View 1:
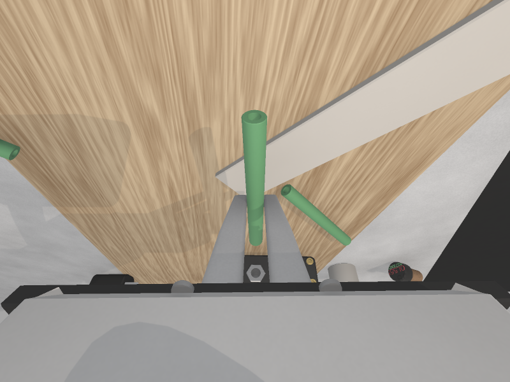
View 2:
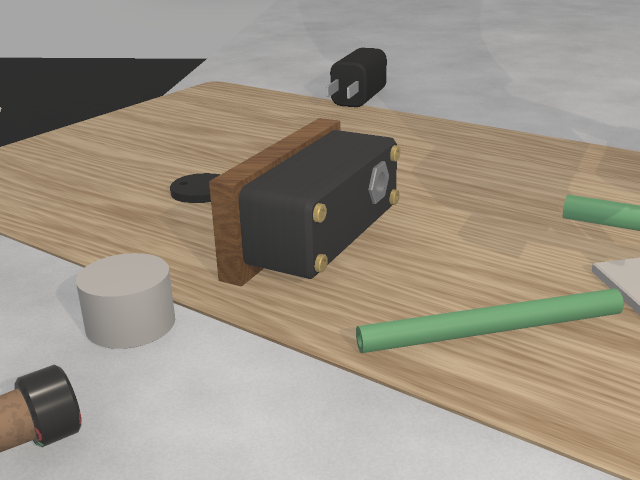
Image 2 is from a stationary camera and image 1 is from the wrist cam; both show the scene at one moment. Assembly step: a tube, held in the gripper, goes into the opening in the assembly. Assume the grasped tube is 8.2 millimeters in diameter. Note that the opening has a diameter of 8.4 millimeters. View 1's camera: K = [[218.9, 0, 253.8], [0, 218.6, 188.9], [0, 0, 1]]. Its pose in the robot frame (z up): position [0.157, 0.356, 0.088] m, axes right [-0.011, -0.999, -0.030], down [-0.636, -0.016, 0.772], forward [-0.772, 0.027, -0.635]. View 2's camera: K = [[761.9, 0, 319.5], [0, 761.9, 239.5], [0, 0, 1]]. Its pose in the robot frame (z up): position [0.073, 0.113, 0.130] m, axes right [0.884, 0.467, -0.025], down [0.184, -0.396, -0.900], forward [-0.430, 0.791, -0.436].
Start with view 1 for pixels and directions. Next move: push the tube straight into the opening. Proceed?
No. Shift the tube 2.7 mm further from the camera. Then guide it straight in.
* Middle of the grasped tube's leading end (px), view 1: (255, 239)
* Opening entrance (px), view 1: (255, 272)
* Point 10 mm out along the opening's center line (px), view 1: (255, 268)
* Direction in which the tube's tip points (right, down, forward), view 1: [0.01, 0.64, 0.77]
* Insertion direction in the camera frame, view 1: [0.01, 0.64, 0.77]
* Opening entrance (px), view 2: (381, 182)
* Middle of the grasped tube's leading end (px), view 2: (565, 206)
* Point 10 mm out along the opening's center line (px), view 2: (405, 186)
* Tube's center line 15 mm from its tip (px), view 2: (612, 213)
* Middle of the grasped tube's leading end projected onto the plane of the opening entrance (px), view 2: (380, 176)
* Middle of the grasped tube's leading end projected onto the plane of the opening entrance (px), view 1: (256, 276)
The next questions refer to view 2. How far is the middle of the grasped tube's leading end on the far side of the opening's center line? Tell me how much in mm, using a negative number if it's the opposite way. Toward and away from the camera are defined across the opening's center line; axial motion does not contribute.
-1.5
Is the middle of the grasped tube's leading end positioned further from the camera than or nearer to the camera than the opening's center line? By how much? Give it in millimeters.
Nearer, 1.5 mm
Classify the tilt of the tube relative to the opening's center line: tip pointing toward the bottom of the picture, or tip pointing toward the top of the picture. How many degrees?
0.0°
